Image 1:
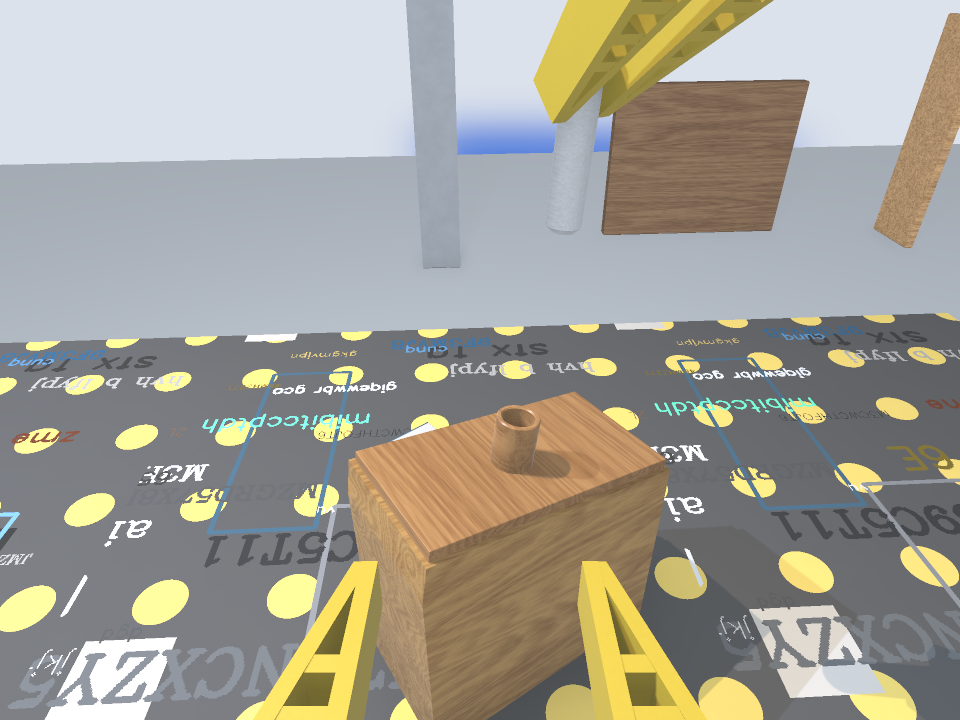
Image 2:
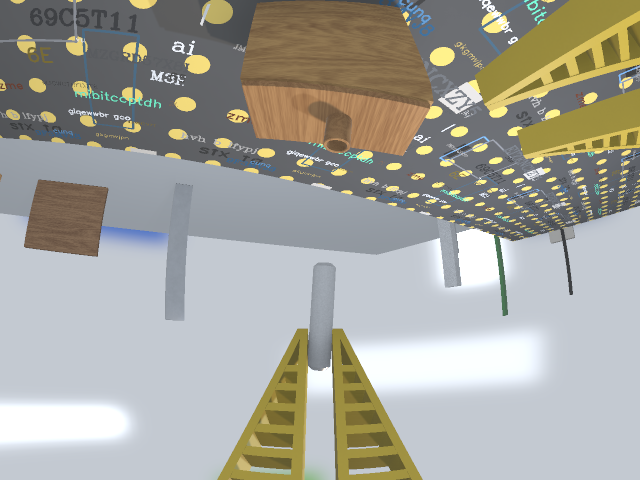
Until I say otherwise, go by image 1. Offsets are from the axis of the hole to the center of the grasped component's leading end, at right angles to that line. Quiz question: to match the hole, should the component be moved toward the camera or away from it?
Away from it

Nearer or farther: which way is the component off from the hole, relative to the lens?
Nearer

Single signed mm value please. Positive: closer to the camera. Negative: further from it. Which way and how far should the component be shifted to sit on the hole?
-4.0

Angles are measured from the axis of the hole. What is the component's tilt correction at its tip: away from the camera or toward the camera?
The tip needs 2° toward the camera.

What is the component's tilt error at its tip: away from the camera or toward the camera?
The tip is off by 2° away from the camera.

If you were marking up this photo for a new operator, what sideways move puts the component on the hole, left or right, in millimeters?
Left, 3.2 mm

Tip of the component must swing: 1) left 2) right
1
